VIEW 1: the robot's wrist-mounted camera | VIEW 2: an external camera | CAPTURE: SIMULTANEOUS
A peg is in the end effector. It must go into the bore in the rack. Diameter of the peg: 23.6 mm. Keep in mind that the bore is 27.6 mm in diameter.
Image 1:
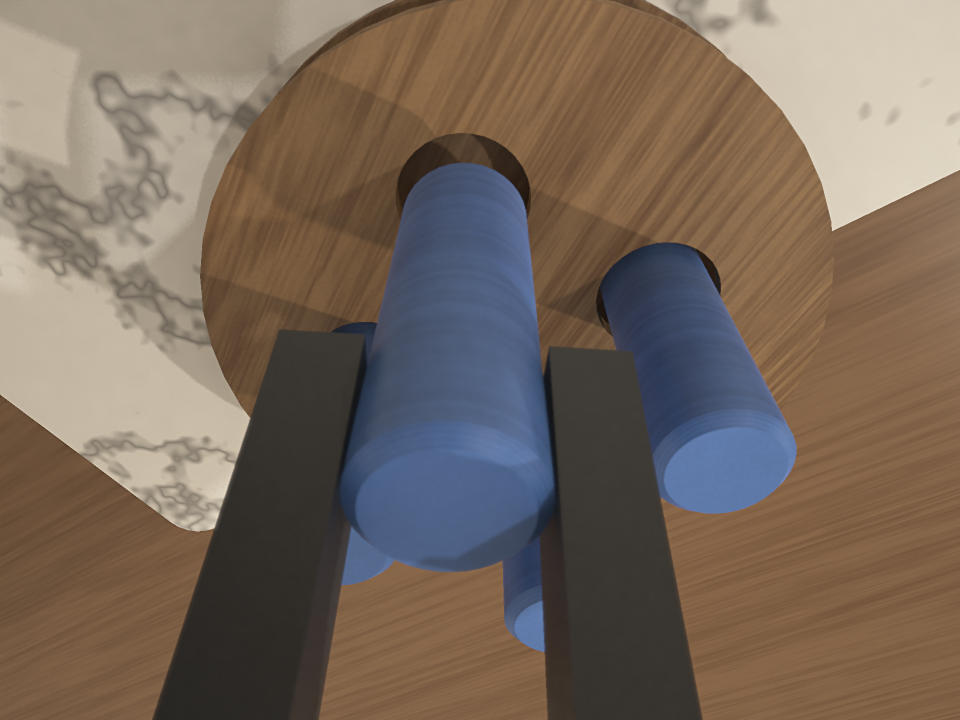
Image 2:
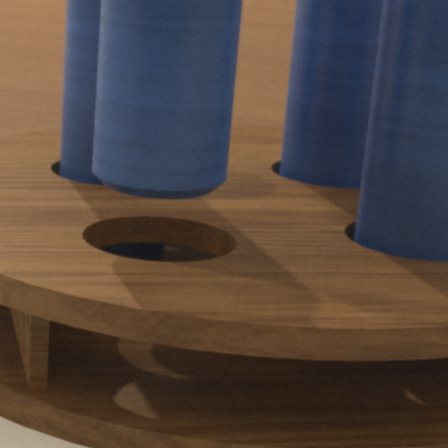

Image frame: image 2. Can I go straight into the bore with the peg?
Yes. It's lined up and straight, so push it straight in.
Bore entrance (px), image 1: (463, 200)
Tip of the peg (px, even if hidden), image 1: (464, 218)
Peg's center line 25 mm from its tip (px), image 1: (460, 284)
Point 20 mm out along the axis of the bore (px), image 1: (460, 245)
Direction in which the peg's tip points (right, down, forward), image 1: [0.01, -0.60, 0.80]
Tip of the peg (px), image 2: (158, 184)
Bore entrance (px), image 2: (159, 237)
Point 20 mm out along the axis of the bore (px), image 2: (166, 127)
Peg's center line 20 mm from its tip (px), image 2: (166, 70)
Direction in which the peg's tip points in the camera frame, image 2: [-0.05, 0.94, 0.33]
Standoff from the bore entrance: 9.8 mm
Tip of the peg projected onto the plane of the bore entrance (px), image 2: (154, 237)
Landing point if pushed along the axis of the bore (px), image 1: (465, 198)
